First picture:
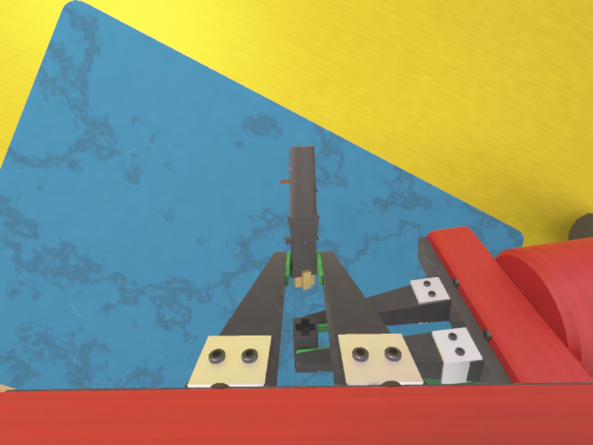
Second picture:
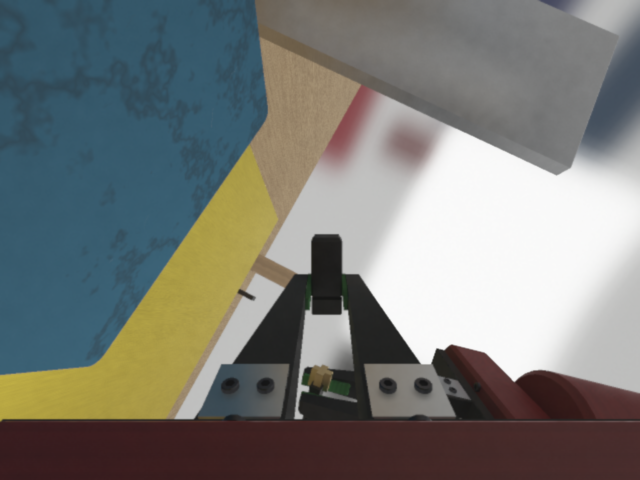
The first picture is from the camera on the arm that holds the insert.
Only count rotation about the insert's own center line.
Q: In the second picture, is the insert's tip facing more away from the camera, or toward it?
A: toward

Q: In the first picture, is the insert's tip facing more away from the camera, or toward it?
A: away

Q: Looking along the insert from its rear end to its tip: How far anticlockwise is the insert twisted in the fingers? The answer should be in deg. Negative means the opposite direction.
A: 17

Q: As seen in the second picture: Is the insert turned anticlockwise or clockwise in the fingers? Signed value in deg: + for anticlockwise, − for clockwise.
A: -17

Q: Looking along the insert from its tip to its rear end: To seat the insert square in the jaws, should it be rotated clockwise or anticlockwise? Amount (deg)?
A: 17 degrees anticlockwise
